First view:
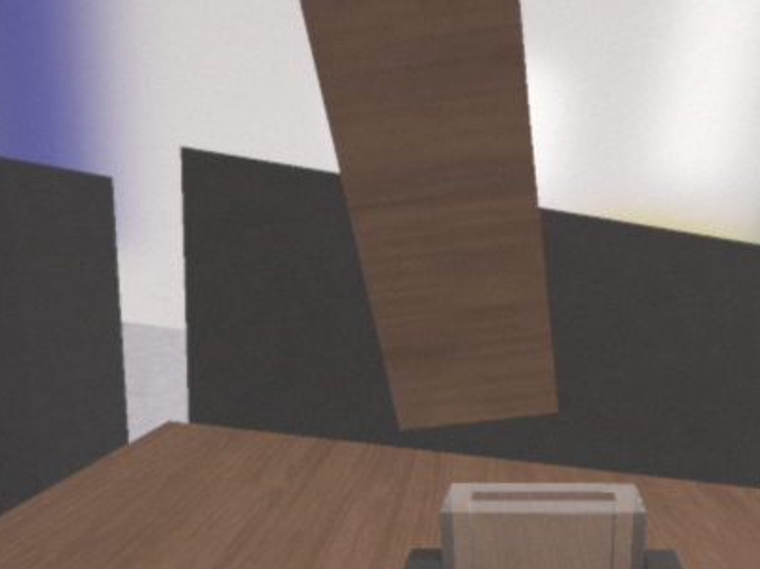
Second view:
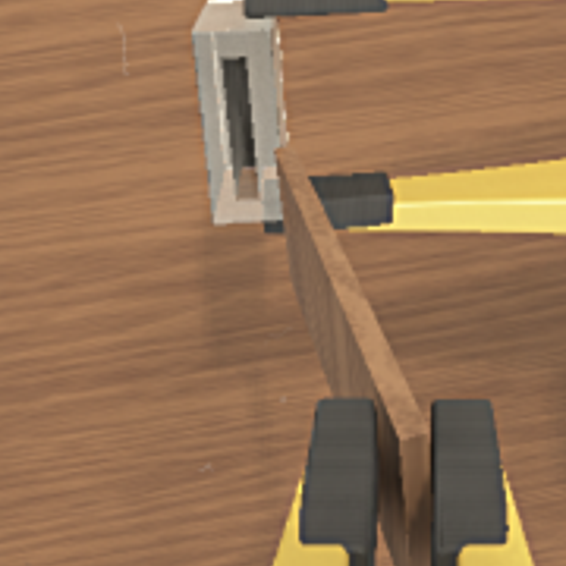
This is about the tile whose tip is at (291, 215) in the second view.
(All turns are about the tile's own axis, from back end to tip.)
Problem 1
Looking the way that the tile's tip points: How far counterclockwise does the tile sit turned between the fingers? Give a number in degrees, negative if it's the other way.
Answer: +4
